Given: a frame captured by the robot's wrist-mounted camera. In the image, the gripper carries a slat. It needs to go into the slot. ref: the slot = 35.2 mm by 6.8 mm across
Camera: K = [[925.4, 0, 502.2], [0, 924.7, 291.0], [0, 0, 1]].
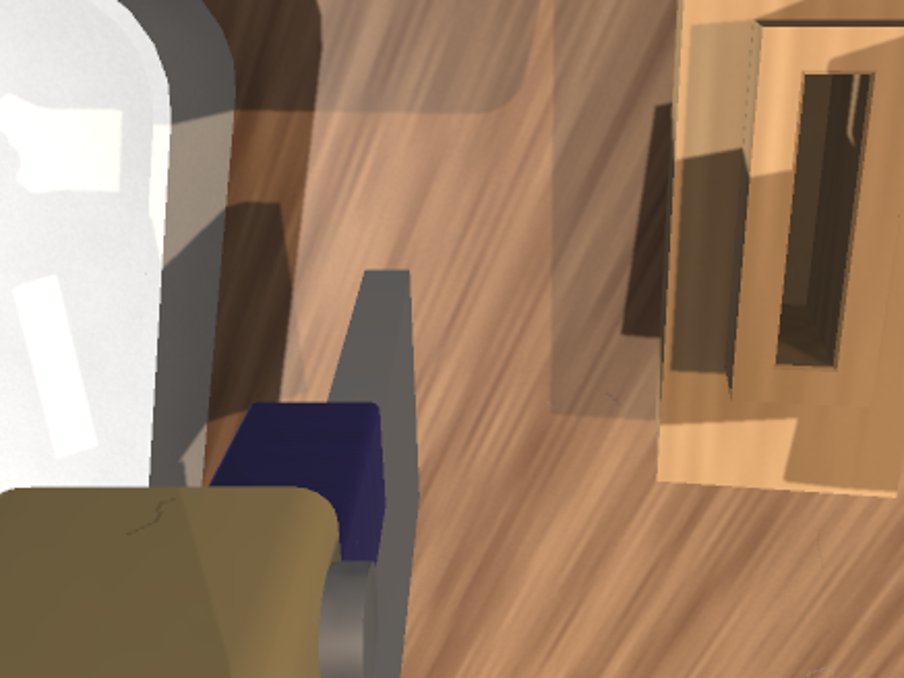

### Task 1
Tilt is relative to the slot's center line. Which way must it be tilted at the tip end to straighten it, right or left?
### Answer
right
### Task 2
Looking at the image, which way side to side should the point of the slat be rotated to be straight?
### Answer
Right
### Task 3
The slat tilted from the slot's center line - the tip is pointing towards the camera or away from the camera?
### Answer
towards
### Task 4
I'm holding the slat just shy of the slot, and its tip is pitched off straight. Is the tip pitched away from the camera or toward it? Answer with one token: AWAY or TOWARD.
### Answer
TOWARD
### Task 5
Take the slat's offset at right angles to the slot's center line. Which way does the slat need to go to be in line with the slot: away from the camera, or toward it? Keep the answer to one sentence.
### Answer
It needs to go toward the camera.
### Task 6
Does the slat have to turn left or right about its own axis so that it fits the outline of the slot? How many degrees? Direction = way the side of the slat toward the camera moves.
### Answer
left, 1°
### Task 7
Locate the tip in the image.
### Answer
(394, 389)
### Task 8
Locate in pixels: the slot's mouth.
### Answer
(820, 229)
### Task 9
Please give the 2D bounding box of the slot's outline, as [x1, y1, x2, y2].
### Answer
[775, 74, 871, 368]
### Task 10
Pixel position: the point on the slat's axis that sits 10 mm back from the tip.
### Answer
(386, 436)
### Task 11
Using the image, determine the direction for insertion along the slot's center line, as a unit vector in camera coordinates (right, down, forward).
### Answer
[0.15, -0.35, 0.92]
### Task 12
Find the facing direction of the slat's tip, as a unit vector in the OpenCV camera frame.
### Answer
[-0.01, -0.44, 0.90]
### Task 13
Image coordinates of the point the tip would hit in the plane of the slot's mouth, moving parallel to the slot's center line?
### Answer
(404, 371)
